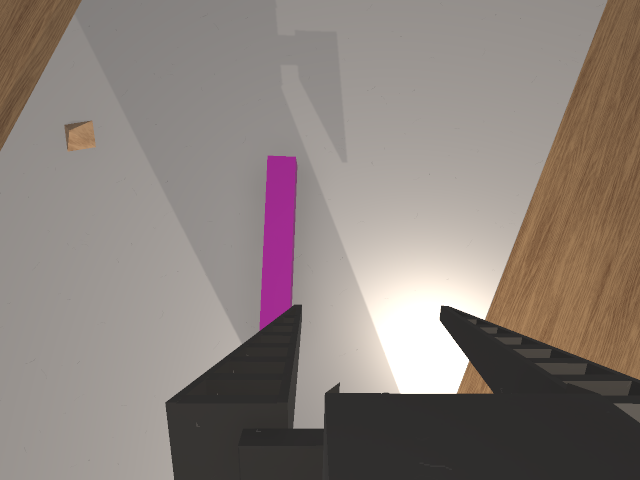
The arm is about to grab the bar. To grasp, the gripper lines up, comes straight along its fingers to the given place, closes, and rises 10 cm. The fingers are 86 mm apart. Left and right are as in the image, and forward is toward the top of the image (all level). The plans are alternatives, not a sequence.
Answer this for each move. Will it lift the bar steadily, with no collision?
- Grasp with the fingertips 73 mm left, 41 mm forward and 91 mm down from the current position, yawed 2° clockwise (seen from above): Yes
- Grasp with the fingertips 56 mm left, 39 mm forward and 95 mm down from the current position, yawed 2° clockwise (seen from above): Yes
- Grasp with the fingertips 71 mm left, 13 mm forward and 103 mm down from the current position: Yes
